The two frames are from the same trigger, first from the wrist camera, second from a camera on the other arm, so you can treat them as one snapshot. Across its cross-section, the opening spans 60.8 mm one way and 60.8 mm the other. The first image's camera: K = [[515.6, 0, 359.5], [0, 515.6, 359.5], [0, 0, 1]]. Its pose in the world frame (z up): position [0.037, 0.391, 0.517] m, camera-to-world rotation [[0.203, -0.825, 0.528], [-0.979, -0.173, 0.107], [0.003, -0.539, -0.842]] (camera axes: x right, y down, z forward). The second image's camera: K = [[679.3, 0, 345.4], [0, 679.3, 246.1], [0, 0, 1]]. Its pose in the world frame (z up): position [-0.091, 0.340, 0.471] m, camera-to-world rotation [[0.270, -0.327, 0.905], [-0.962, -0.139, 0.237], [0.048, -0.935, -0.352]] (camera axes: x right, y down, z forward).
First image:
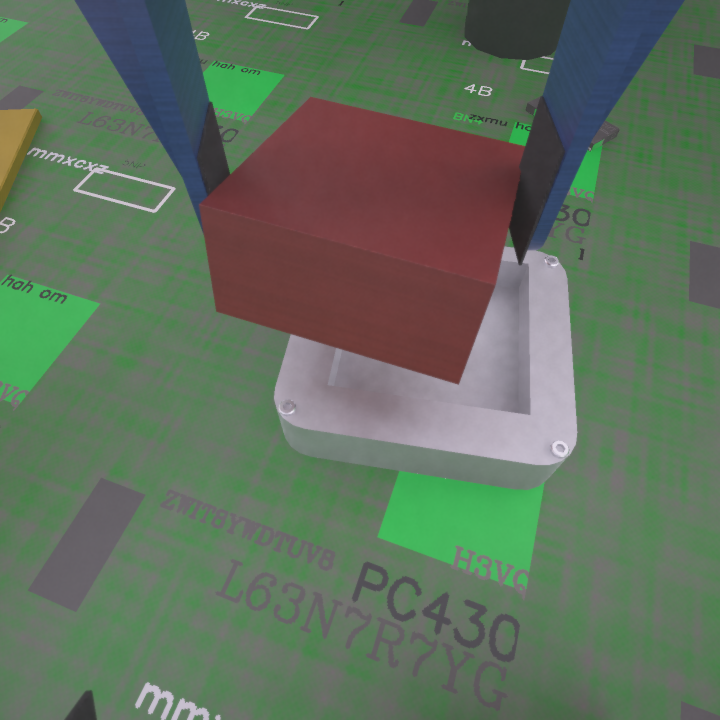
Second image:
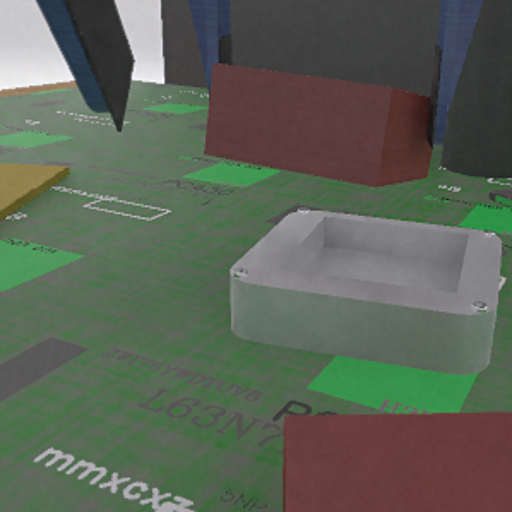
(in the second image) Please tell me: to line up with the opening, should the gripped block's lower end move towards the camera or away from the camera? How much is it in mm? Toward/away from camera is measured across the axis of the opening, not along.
7.8 mm away
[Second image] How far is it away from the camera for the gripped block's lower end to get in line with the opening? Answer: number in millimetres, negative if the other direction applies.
7.8
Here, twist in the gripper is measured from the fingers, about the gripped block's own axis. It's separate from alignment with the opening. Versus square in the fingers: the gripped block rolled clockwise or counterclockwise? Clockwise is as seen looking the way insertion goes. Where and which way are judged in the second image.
clockwise
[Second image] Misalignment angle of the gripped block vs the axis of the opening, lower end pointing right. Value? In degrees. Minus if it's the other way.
-5
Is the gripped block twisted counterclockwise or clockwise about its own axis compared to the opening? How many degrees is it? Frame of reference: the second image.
9 deg clockwise
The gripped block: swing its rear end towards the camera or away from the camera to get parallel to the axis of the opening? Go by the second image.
towards
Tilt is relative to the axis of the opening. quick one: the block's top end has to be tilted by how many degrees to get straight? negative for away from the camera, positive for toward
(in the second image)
+9°
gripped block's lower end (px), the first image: (370, 272)
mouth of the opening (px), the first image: (436, 319)
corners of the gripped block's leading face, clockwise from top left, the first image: (308, 192), (495, 240), (458, 385), (216, 312)
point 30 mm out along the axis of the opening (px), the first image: (449, 255)
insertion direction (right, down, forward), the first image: [0.00, 0.54, 0.84]
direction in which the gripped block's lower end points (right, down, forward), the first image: [-0.09, 0.66, 0.74]
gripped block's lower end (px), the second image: (323, 167)
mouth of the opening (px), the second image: (382, 249)
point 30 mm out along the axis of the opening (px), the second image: (387, 172)
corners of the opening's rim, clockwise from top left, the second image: (325, 216), (469, 234), (456, 293), (278, 268)
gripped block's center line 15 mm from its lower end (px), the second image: (329, 124)
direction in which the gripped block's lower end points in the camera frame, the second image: [-0.15, 0.97, 0.20]
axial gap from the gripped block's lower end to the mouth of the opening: 32.4 mm
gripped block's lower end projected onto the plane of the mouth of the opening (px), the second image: (320, 254)
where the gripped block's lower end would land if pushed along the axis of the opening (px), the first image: (368, 341)
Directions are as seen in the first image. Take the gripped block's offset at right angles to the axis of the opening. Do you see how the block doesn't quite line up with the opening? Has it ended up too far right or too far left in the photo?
It's ended up too far left.
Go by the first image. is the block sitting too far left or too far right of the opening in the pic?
too far left
